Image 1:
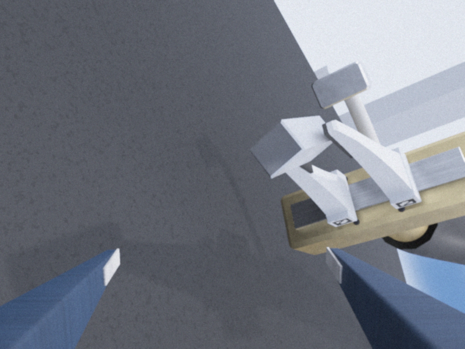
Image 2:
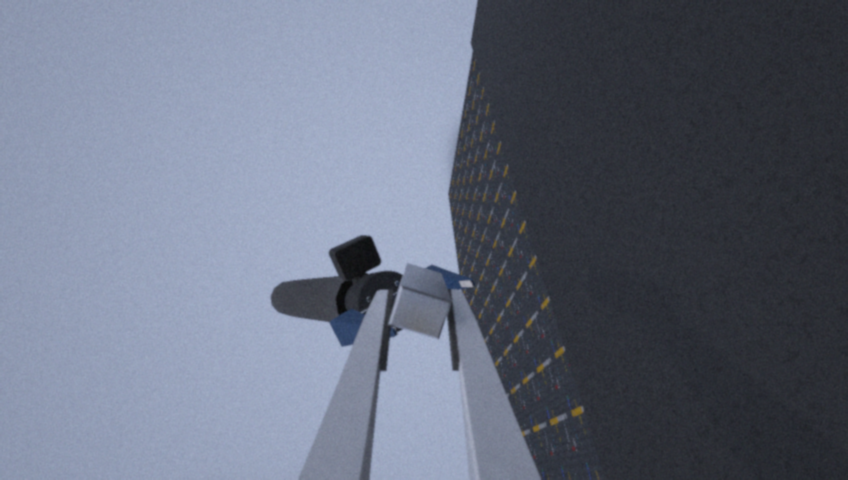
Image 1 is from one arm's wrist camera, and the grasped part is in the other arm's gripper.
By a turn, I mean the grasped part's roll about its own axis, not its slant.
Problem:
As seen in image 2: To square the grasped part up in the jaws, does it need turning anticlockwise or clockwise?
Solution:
Anticlockwise
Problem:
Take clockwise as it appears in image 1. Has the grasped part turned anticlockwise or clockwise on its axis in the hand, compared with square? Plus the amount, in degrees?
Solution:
Anticlockwise, 17.6°
